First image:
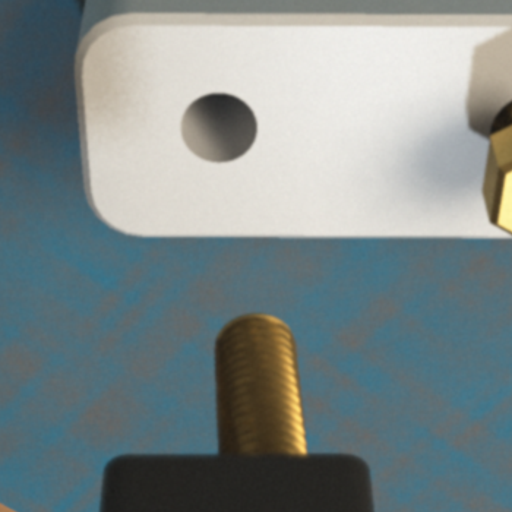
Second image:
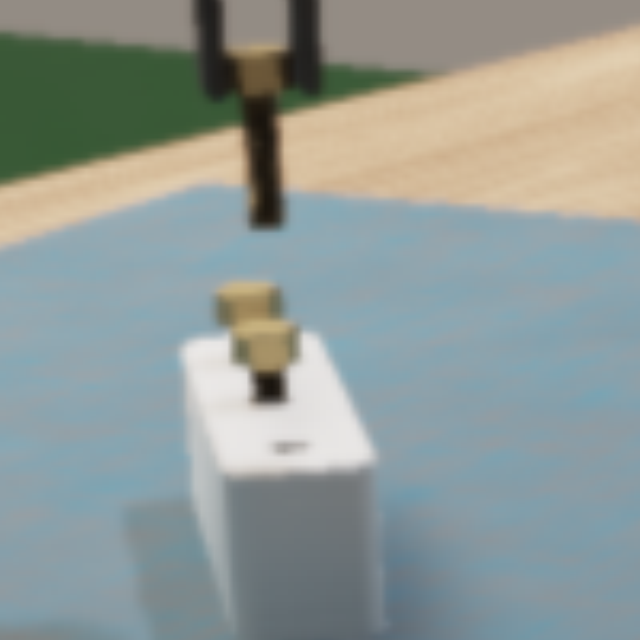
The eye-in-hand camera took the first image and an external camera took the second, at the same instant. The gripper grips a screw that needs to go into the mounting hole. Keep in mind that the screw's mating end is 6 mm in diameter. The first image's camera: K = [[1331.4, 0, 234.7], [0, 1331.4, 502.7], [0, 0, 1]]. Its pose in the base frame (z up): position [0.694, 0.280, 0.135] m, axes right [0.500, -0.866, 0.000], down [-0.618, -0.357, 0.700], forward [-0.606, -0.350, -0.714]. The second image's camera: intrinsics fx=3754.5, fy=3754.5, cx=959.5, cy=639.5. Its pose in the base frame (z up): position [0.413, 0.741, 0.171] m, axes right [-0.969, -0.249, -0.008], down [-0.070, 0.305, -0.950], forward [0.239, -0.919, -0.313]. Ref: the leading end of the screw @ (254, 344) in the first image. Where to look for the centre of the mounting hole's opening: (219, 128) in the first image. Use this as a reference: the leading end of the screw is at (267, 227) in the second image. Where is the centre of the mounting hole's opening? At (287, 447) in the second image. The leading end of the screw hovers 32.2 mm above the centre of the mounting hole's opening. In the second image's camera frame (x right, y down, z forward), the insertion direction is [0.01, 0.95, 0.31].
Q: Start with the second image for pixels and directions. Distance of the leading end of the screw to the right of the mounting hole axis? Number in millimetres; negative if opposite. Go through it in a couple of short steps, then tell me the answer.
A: Tip at (267, 227), mounting hole at (287, 447)
Gap along the axis ≈ 32.2 mm
Pushed straight in, it lands at (282, 442)
Its miss has a component of 5.5 px to the left
Scale that way ≈ 6.91 px/mm
Offset = 5.5 / 6.91 = 0.8 mm
Answer: -0.8

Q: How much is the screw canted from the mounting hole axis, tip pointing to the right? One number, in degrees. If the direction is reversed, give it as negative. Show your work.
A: Tip at (267, 227)
20 mm back along its center line: (258, 88)
If it were straight, that would be at (258, 89)
The difference has a component of 0.2 px to the right
At about 7.11 px/mm, that's 0.2 / 7.11 = 0.0 mm
Its tail end leans asin(0.0 / 20) = 0° that way
Answer: 0

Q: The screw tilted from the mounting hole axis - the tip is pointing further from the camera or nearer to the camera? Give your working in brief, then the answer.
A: If it were straight, the screw would be seen about 78° from end-on
It's seen about 80° from end-on
Its tail end leans 80 - 78 = 2° further from the camera, so its tip points nearer to the camera
Answer: Nearer

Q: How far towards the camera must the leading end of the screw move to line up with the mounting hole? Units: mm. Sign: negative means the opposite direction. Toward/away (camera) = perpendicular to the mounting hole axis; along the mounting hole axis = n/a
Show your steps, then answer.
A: The second image: tip at (267, 227), mounting hole at (287, 447)
The first image: tip at (254, 344), mounting hole at (219, 128)
Let g be the gap along the axis, d the offset away from the second image's camera, and s the offset to the right in the second image
s ≈ -0.8 mm
In the second image it looks 31.8 mm out along the axis: 0.97 g + 0.26 d = 31.8
In the first image it looks 2.9 mm across the axis (right is positive): 1.0 d - 0.06 s = 2.9
Solving: g = 32.0 mm, d = 2.9 mm
Answer: 2.9
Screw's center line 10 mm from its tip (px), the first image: (261, 436)
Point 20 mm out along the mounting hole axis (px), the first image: (216, 254)
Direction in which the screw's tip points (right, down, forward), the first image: [-0.03, -0.70, 0.71]
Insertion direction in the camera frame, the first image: [0.00, -0.70, 0.71]
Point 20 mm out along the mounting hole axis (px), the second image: (279, 313)
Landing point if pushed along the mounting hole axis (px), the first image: (251, 122)

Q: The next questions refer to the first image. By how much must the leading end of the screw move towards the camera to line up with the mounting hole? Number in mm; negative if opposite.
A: -0.5
